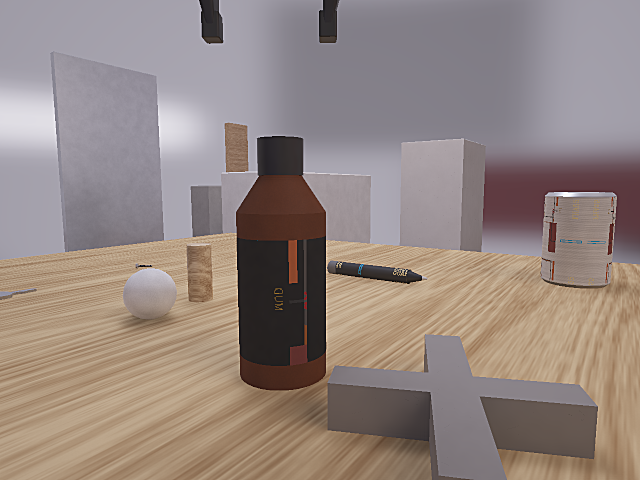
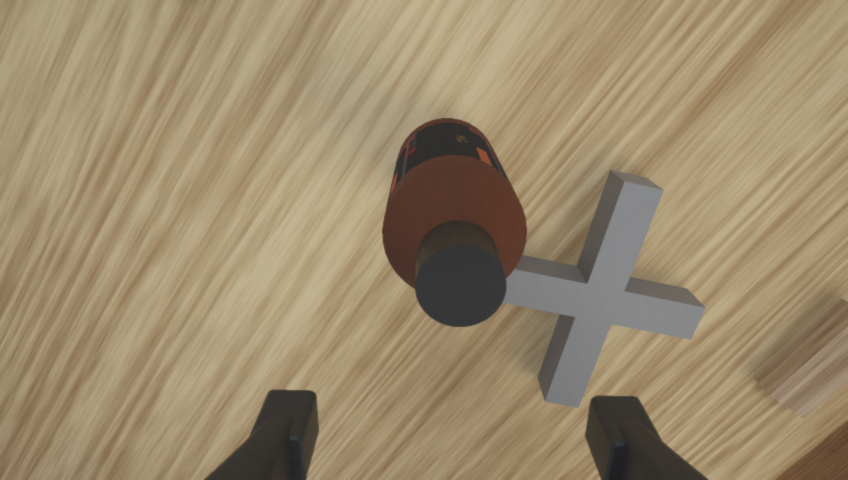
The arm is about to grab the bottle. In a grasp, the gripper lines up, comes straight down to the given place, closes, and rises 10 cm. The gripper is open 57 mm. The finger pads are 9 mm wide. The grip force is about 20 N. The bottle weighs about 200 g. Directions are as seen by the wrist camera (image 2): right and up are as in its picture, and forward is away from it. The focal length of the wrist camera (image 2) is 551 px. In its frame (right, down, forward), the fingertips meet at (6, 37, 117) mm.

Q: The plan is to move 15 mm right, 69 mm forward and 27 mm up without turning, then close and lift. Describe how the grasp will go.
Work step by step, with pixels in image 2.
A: Open fingertips: (402, 268) and (571, 271)
Their height above the table: 129 mm
Way in: clear.
The fingers overlap it by 18 mm from their tips.
Width at the pads: 28 mm
Once gripped, the pads press on it head-on.
Weight: about 200 g
Center of mass: (450, 202), 3 mm horizontally from the middle of where it's gripped
The pads can hold that.
Answer: It's held firmly, and lifts cleanly.

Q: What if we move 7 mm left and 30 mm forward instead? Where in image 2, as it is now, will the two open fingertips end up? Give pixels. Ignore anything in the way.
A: (313, 376) and (526, 380)
